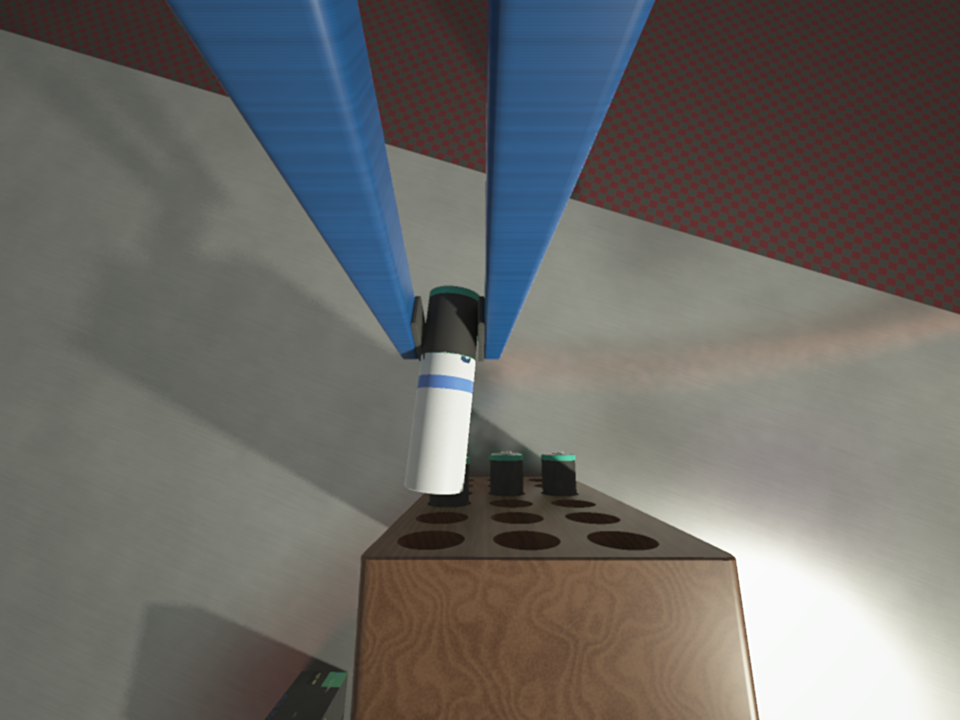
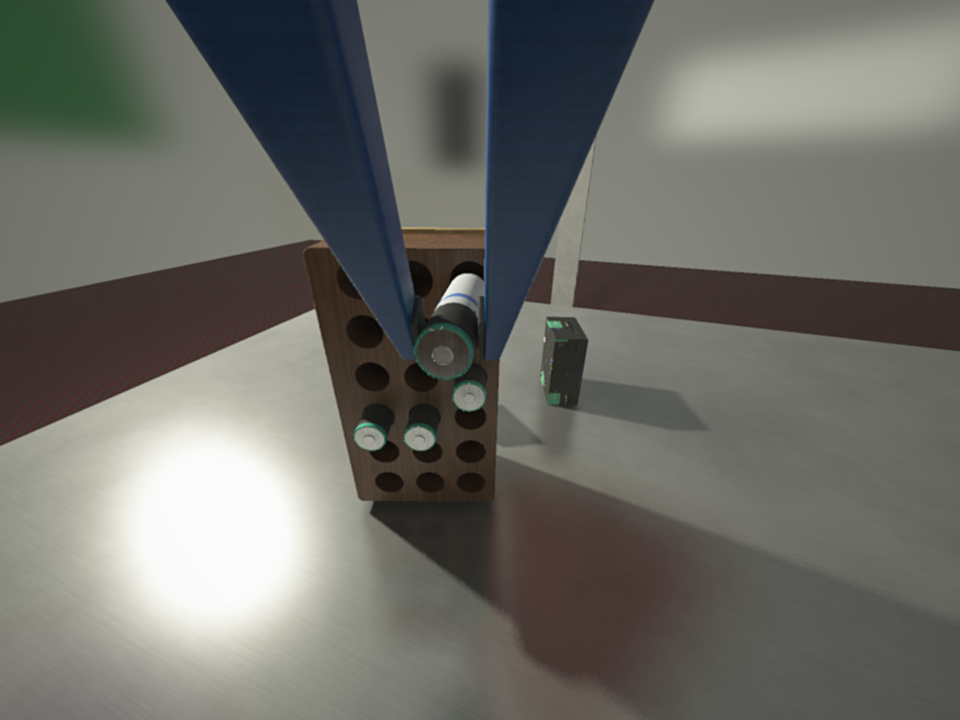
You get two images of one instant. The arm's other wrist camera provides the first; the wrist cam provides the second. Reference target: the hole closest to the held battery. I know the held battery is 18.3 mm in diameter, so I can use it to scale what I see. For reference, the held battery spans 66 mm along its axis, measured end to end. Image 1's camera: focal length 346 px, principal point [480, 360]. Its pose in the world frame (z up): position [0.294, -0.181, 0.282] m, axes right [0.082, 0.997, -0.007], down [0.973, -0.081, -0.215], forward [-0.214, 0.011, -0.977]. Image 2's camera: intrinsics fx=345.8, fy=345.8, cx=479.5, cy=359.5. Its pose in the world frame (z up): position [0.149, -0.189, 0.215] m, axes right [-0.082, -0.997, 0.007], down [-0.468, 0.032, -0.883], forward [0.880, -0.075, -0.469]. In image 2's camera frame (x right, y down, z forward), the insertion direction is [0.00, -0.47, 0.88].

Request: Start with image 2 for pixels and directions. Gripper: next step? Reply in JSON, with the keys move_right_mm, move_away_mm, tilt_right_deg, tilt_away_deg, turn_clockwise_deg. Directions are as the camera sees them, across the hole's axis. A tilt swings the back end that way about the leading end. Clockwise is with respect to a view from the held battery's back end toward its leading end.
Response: {"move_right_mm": -0.2, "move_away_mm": -1.8, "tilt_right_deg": 5, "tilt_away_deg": 0, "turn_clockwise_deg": 0}
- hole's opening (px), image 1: [431, 539]
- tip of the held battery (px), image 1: [433, 488]
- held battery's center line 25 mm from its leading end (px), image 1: [442, 409]
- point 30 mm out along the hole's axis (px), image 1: [434, 437]
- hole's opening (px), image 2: [469, 281]
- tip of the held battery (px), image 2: [468, 292]
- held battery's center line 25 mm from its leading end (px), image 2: [461, 310]
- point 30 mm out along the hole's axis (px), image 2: [467, 299]
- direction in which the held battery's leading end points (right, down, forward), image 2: [0.09, -0.46, 0.88]
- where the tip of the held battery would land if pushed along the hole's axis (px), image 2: [469, 284]
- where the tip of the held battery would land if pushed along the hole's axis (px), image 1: [432, 537]
